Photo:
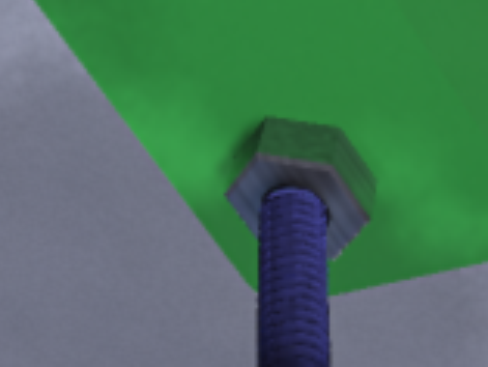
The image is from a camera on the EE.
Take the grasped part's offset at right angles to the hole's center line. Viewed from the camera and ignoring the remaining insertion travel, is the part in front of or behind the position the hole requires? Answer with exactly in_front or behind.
in_front
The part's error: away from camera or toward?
Toward the camera.
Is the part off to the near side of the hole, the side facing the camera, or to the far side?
near
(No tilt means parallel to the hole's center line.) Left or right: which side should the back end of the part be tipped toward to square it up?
Left
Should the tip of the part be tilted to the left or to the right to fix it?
The tip should be tilted to the right.
